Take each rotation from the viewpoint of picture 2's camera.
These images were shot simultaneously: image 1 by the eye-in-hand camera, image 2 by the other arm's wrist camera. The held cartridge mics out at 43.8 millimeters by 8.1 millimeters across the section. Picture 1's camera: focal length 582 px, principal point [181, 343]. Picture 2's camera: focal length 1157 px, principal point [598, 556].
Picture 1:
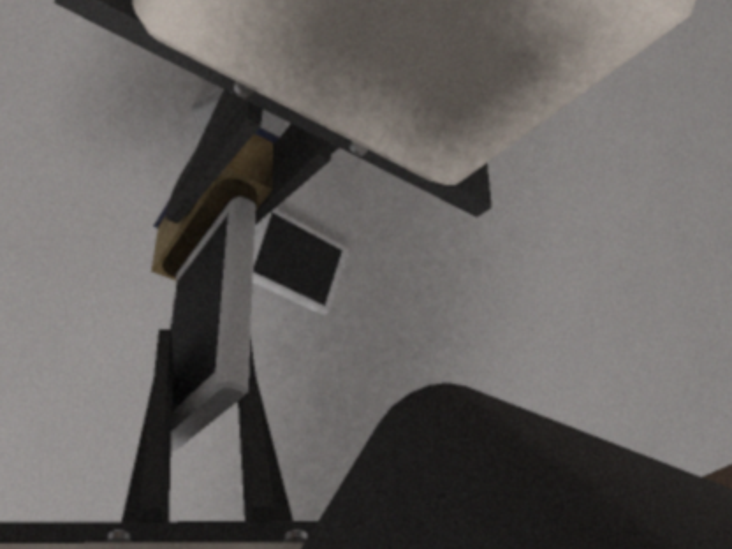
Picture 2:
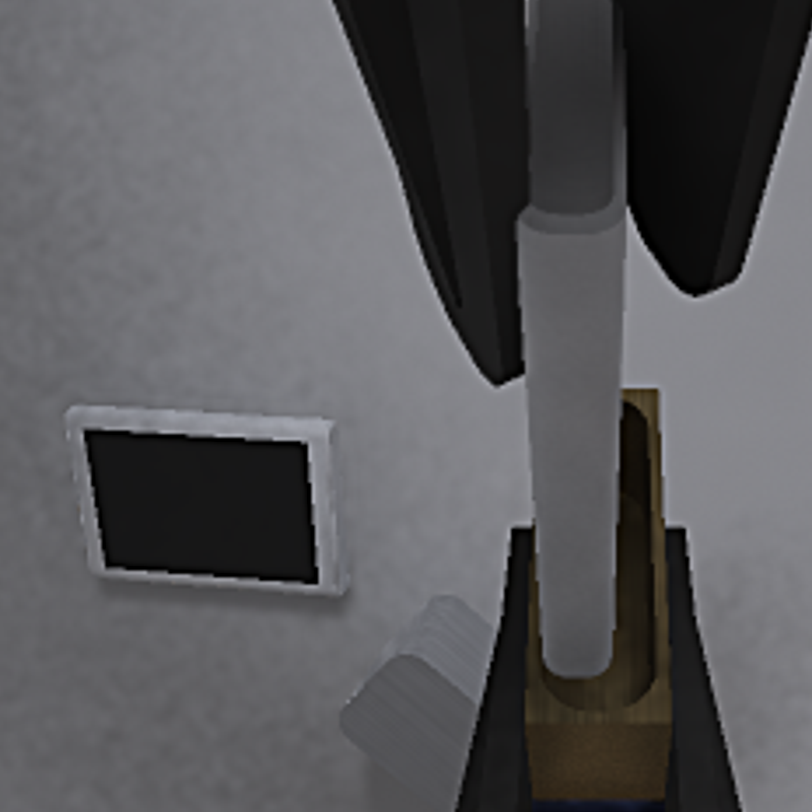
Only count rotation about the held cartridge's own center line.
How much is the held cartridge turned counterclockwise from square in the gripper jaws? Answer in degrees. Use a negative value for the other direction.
-28
